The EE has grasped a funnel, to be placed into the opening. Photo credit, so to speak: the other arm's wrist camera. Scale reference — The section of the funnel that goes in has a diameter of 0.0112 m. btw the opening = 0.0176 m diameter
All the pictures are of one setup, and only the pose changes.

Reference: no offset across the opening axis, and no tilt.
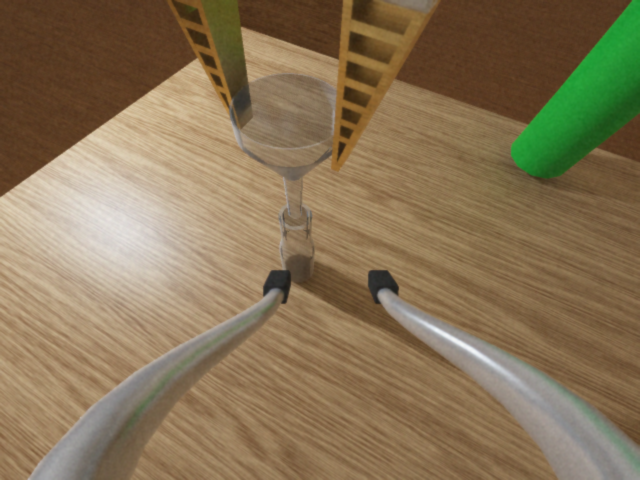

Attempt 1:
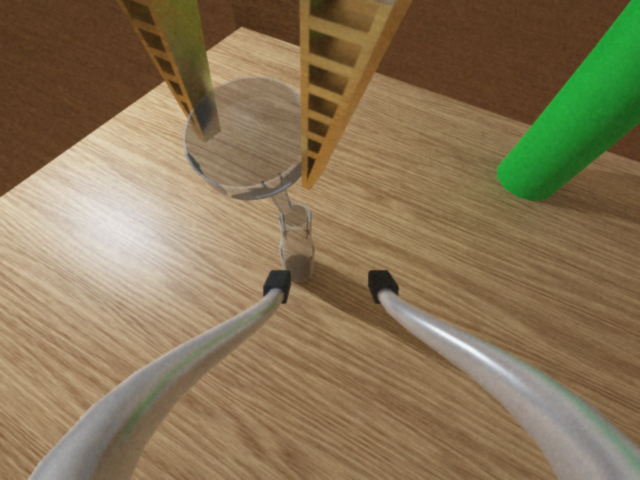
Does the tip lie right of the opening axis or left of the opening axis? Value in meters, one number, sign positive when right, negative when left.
-0.006
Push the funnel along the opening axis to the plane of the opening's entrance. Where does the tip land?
(286, 215)
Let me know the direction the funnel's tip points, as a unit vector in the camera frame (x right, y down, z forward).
[0.07, 0.27, 0.96]
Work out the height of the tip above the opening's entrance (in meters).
0.008 m

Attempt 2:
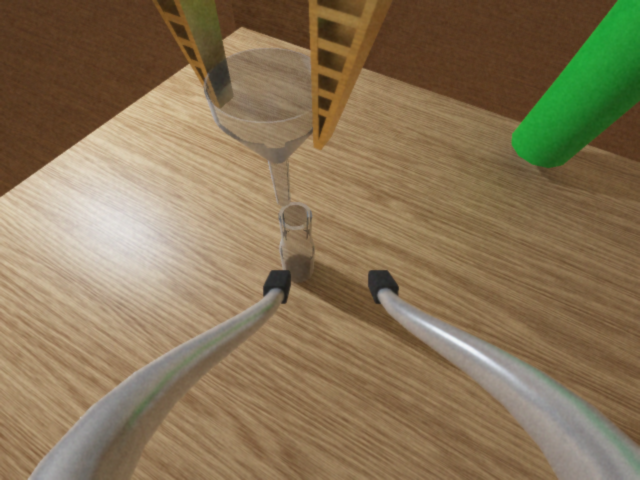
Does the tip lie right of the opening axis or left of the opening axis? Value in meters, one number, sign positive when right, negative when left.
-0.007
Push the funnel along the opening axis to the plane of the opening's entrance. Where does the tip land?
(284, 210)
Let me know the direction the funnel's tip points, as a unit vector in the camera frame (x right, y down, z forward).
[-0.03, 0.48, 0.88]
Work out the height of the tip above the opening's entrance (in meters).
0.011 m

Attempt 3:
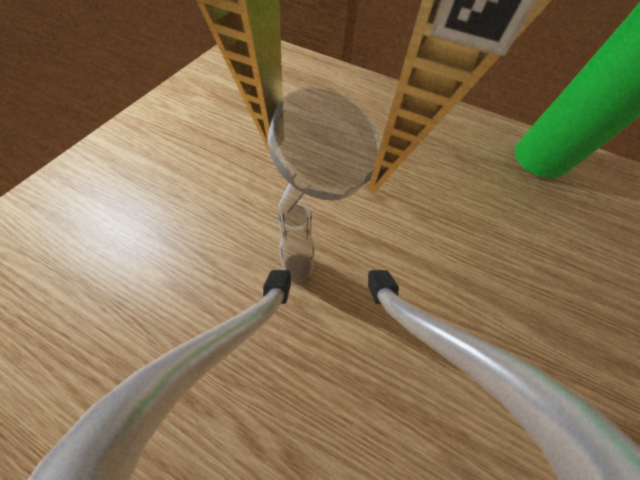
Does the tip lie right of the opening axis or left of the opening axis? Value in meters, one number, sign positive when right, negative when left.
-0.007
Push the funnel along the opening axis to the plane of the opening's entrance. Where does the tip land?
(285, 209)
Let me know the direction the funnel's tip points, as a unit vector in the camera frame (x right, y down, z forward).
[-0.36, 0.27, 0.89]
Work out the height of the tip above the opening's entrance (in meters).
0.003 m

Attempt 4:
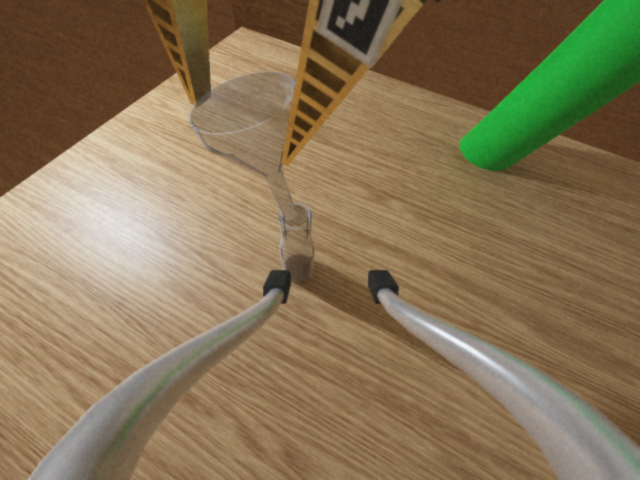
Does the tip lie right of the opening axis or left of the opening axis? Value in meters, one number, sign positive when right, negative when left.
-0.003
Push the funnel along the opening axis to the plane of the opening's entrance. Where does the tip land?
(290, 217)
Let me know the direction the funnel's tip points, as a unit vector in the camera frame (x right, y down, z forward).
[0.18, 0.57, 0.80]
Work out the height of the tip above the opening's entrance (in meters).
0.003 m

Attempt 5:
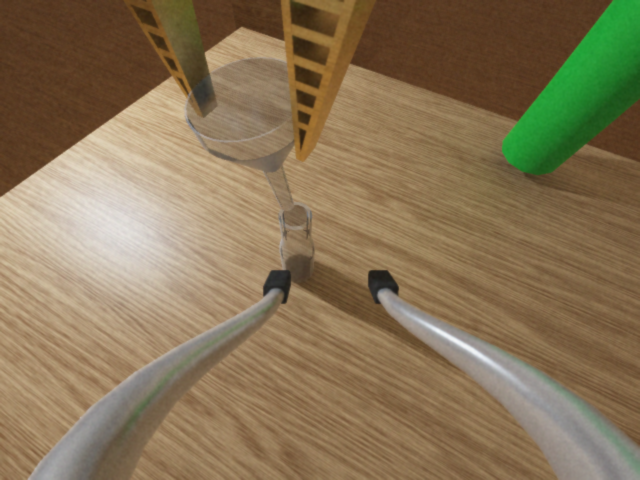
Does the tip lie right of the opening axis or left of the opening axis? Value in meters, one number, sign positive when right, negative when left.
-0.005
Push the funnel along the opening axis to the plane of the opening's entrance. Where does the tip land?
(288, 213)
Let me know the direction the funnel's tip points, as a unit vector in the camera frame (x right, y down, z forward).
[0.11, 0.44, 0.89]
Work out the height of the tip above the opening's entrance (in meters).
0.009 m

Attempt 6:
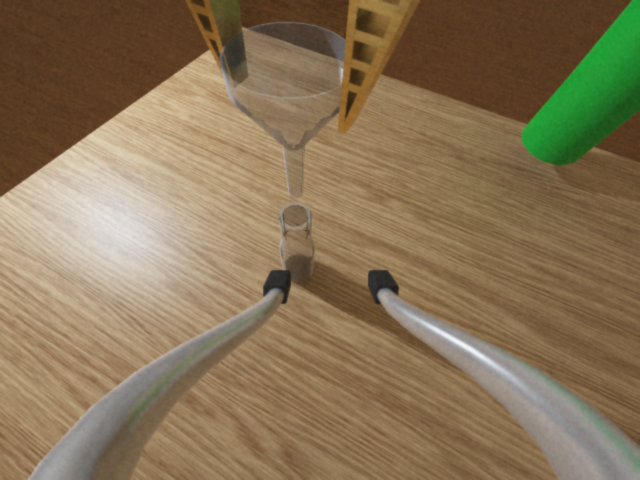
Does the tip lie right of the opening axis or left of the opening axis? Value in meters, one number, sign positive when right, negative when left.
+0.001
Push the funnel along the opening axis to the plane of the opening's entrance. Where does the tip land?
(296, 213)
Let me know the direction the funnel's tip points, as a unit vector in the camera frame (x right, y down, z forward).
[-0.05, 0.48, 0.88]
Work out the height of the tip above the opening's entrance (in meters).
0.022 m

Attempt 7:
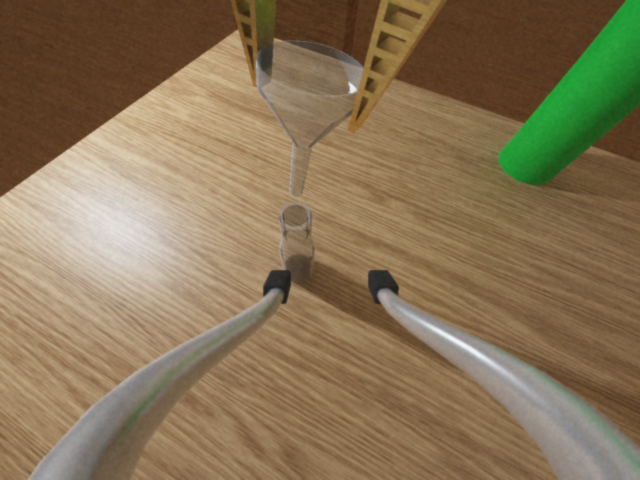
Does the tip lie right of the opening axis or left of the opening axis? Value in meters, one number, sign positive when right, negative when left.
+0.001
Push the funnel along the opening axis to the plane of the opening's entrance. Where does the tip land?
(296, 200)
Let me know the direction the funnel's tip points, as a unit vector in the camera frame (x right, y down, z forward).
[-0.17, 0.56, 0.81]
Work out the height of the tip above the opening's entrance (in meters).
0.009 m
